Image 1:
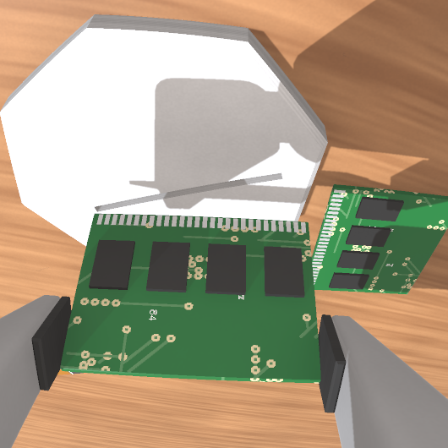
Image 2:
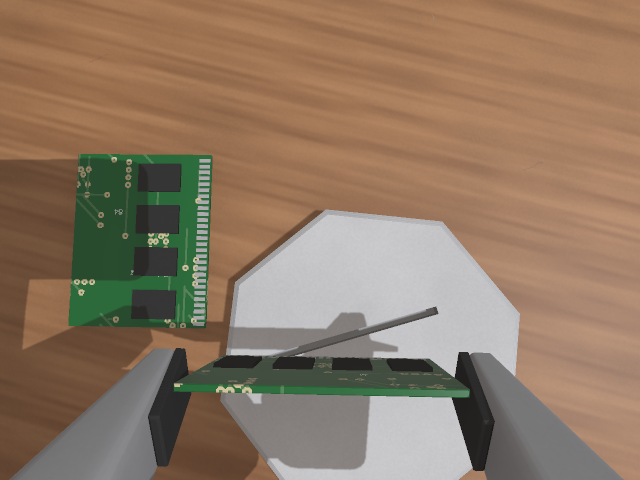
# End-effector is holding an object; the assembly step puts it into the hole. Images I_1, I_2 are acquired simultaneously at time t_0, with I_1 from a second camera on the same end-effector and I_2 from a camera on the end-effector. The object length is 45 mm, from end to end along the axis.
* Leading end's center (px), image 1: [200, 217]
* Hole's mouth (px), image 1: [183, 192]
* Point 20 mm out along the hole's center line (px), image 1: [177, 245]
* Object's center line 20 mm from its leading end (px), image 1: [195, 280]
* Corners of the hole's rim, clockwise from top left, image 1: [94, 206], [281, 173], [282, 179], [97, 211]
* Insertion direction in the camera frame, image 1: [0.02, -0.85, 0.53]
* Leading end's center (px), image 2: [325, 359]
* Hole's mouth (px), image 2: [346, 336]
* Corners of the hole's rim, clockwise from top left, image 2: [254, 359], [435, 306], [438, 314], [256, 366]
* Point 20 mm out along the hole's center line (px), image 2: [347, 343]
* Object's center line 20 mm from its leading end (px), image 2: [323, 370]
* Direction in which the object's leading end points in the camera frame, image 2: [0.04, 0.09, 0.99]
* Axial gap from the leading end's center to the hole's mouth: 14.4 mm
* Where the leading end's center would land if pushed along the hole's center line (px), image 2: [327, 353]
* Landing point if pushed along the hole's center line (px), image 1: [203, 180]
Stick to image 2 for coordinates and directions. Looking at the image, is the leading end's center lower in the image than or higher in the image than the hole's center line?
Lower
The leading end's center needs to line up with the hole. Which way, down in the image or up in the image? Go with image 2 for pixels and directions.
Up
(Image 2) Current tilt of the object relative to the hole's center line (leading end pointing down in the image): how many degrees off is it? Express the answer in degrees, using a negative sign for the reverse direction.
0
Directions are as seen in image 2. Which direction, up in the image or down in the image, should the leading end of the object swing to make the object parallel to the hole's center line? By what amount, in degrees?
0°
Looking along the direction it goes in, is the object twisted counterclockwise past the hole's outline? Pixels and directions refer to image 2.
No.
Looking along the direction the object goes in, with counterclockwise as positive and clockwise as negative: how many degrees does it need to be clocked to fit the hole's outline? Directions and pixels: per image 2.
17°
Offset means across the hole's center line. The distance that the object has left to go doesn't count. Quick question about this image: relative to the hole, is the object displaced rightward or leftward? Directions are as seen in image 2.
It's displaced leftward.
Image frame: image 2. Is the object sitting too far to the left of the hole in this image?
Yes
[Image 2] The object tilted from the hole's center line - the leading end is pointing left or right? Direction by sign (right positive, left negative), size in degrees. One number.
0
